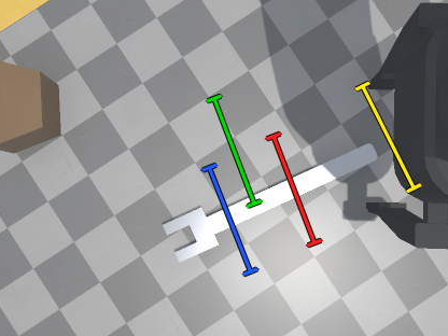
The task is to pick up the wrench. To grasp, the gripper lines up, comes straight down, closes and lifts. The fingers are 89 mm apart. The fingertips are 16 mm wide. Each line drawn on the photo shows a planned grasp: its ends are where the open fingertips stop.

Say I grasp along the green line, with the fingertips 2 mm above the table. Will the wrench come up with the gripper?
No
